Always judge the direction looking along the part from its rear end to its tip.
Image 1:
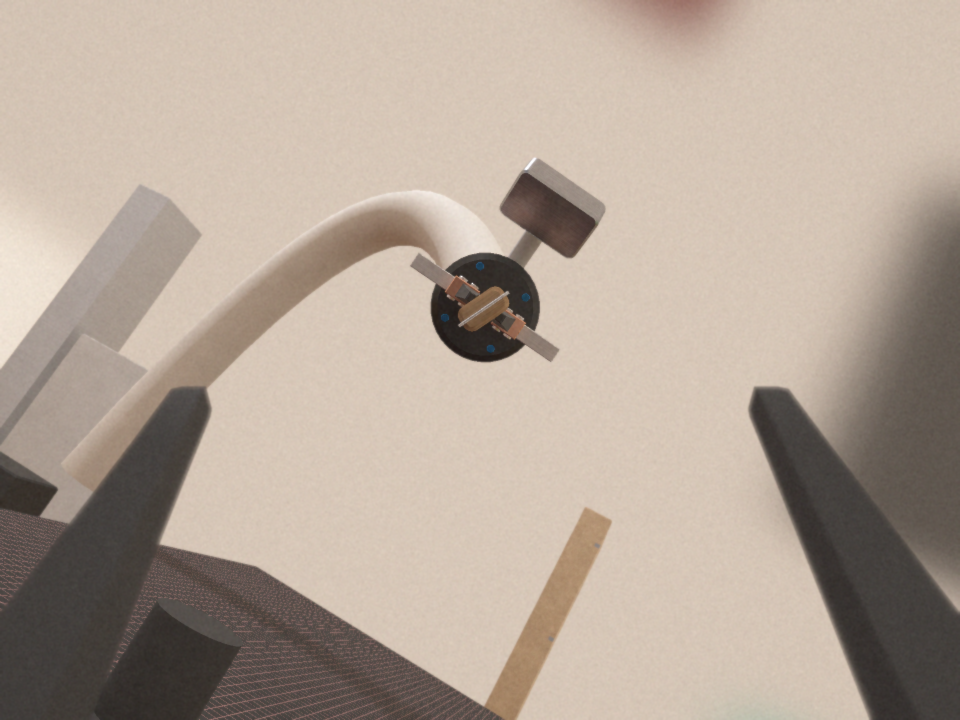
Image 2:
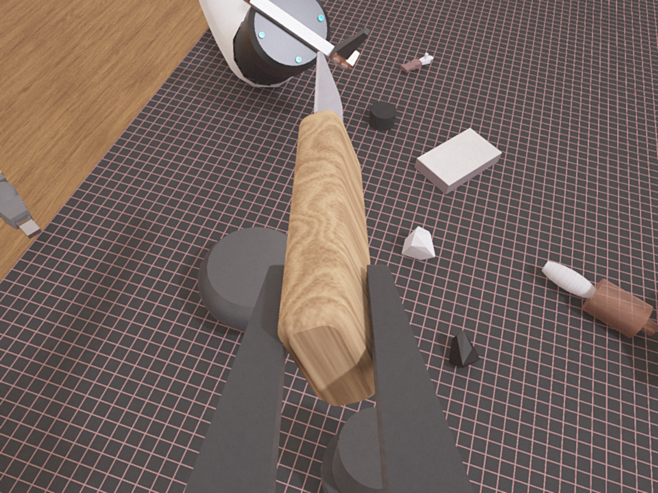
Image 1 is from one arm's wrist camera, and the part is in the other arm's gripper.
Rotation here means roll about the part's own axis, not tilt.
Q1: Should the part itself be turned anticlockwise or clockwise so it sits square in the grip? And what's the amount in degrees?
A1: clockwise, 21 degrees
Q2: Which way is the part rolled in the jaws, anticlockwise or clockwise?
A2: anticlockwise
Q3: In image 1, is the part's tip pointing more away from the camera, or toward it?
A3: toward
